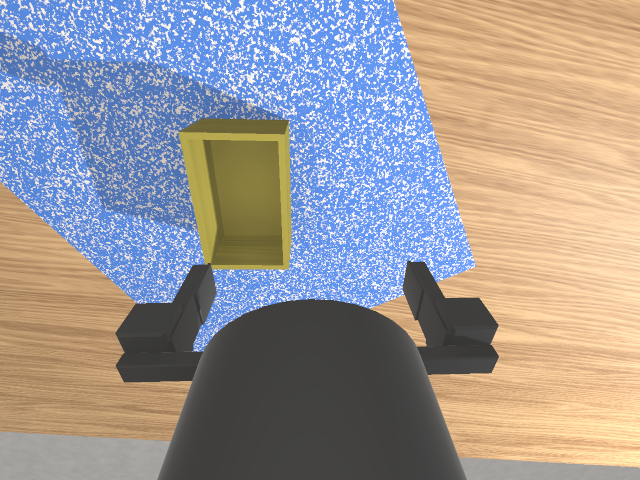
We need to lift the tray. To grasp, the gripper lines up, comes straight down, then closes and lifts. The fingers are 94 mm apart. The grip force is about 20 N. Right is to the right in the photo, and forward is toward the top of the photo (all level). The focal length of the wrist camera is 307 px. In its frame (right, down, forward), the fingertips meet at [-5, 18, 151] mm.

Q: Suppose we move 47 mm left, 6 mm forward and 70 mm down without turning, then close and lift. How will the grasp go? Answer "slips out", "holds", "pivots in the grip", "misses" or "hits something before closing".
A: holds

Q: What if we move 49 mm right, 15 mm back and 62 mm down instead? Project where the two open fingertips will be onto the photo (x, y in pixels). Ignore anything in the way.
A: [313, 238] and [447, 236]

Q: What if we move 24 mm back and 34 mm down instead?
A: [235, 274] and [384, 271]
